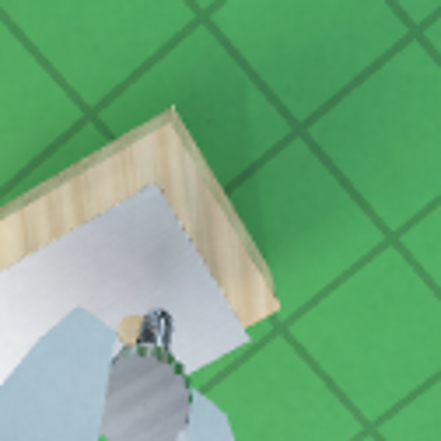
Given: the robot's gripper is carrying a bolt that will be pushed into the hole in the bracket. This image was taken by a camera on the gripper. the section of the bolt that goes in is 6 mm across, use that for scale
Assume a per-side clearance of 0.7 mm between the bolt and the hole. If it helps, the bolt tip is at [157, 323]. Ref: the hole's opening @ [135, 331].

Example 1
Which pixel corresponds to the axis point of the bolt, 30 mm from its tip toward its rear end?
[144, 381]

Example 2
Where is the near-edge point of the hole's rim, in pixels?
[137, 314]

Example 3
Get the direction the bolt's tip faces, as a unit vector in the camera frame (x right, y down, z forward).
[0.04, -0.08, 1.00]

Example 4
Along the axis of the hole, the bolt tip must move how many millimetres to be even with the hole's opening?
13 mm

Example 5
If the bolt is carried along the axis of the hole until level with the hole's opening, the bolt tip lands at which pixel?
[160, 298]

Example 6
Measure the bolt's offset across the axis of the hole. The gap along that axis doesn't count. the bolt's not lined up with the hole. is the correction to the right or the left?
to the left

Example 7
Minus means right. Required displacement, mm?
4 mm

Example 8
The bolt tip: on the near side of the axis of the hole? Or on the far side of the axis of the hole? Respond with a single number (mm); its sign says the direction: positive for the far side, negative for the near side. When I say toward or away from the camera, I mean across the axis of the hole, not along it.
-8

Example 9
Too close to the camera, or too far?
Too close.

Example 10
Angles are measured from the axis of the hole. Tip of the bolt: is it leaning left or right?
Right.

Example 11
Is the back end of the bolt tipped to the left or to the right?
left

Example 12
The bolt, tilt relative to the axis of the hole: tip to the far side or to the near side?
far side
